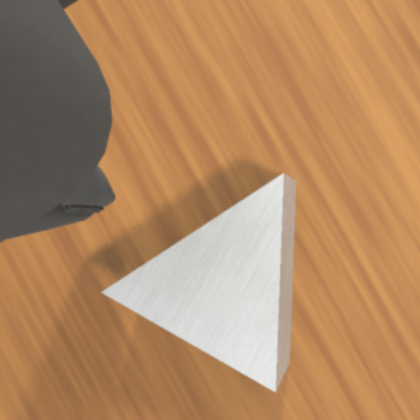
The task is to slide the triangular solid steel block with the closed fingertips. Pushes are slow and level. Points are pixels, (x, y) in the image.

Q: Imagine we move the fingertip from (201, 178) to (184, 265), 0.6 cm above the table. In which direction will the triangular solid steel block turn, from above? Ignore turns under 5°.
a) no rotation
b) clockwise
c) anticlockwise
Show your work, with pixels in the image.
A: In the image, it goes mostly down.
The center of mass is at (232, 279). Projected to the push's height, it's at (239, 275).
The push's line passes left of the center of mass.
Pushing down, left of the center of mass, turns it counterclockwise.
Answer: c
